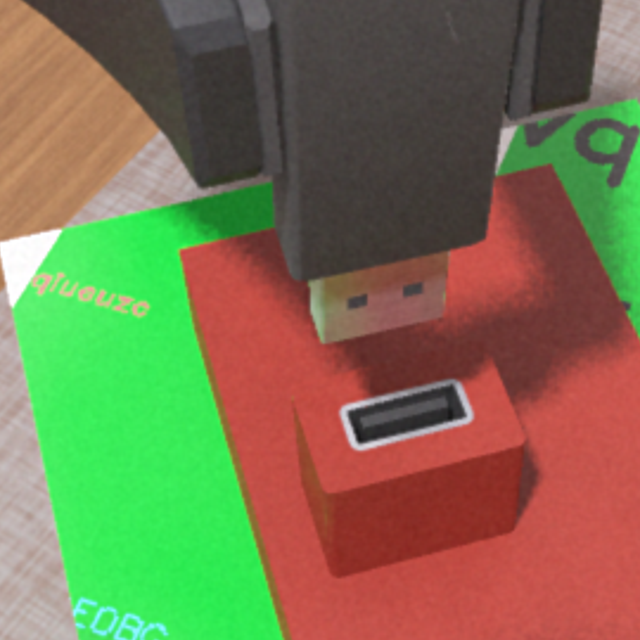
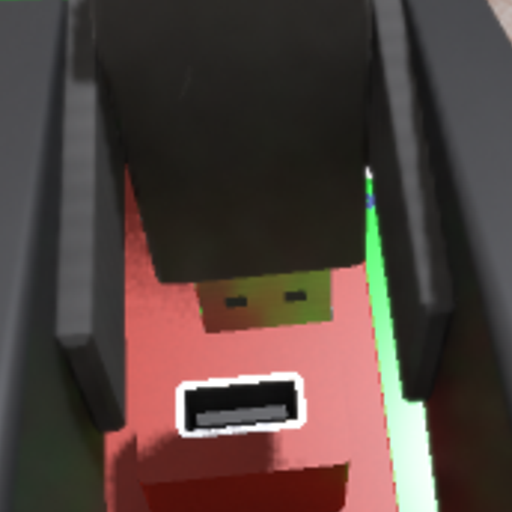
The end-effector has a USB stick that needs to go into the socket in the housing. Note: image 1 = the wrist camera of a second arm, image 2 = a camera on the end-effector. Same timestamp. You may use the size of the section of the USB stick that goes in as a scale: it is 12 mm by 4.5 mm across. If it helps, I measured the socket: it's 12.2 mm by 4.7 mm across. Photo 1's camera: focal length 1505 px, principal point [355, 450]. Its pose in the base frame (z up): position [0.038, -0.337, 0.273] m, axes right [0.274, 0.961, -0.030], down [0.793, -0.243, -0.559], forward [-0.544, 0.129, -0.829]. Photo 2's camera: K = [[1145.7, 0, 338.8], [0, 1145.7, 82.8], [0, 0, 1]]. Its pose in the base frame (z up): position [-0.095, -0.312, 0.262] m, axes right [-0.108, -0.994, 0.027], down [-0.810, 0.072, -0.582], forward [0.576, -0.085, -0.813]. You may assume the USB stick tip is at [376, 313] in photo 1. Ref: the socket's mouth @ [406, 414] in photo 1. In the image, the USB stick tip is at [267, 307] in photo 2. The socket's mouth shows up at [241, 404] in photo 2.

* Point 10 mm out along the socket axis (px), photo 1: [406, 357]
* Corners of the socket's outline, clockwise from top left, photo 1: [345, 410], [454, 383], [467, 417], [357, 445]
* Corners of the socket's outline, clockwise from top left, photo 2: [183, 389], [295, 378], [299, 420], [184, 432]
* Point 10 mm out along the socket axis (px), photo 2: [236, 369]
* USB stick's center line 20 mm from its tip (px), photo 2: [253, 188]
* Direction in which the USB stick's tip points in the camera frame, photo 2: [0.01, 0.63, 0.78]
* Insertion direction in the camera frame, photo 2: [-0.03, 0.58, 0.81]
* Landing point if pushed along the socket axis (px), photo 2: [271, 386]
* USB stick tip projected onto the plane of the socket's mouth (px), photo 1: [380, 434]

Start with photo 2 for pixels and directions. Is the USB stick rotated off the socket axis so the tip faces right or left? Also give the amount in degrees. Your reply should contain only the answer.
1° right

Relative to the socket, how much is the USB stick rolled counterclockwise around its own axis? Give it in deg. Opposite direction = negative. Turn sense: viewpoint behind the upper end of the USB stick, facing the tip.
0

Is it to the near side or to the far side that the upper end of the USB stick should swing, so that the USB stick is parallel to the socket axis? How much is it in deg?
4° to the near side

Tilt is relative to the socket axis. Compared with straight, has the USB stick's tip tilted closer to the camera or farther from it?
Closer to the camera.

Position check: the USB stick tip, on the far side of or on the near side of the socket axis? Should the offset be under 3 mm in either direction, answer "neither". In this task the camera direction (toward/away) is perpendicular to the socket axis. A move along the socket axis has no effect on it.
neither

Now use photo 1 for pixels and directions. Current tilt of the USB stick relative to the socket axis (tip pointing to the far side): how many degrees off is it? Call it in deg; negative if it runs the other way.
3

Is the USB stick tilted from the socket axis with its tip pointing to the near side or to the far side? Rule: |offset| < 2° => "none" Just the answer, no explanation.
Far side
